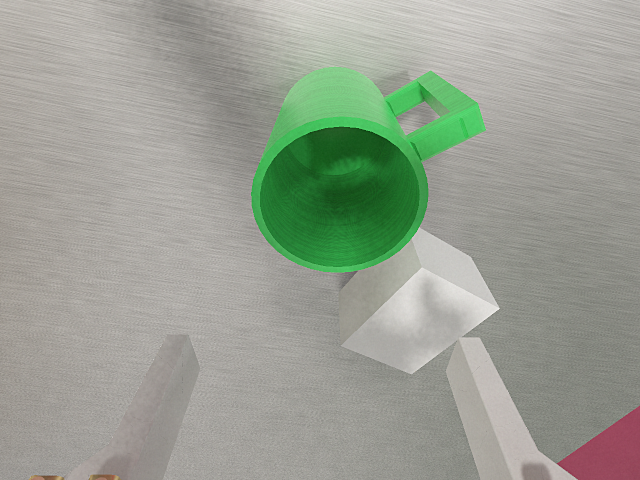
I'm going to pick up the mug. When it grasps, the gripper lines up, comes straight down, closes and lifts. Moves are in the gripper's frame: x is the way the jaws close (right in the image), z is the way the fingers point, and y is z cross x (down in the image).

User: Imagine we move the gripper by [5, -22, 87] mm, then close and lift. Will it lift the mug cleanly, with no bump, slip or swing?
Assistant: Yes
